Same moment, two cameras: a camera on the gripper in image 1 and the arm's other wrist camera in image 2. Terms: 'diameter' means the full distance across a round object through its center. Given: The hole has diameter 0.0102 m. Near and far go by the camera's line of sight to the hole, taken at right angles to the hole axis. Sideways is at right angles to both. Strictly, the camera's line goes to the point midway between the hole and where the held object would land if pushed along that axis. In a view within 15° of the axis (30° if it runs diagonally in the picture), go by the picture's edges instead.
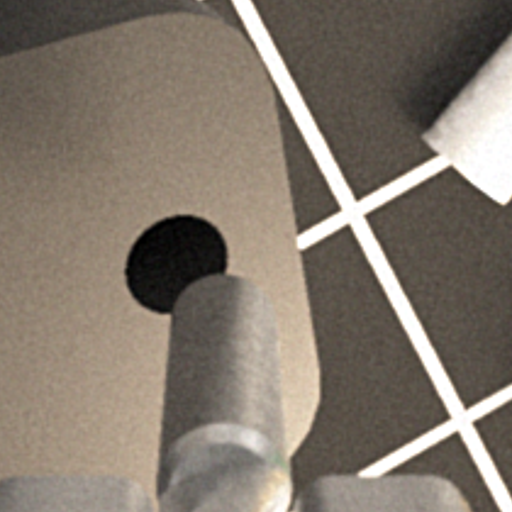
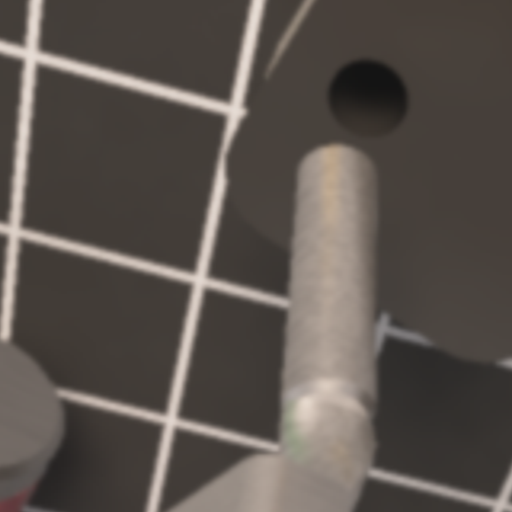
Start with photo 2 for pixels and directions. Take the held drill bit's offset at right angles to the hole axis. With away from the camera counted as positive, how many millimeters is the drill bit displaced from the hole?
2.7 mm

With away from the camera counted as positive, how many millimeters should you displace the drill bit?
-2.7 mm

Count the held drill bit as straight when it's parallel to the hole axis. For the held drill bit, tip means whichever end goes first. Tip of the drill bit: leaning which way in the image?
Left

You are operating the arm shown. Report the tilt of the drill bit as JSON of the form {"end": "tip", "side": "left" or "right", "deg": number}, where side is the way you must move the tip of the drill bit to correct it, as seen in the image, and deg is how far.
{"end": "tip", "side": "right", "deg": 16.3}

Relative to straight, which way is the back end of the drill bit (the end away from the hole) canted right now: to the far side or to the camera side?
Far side
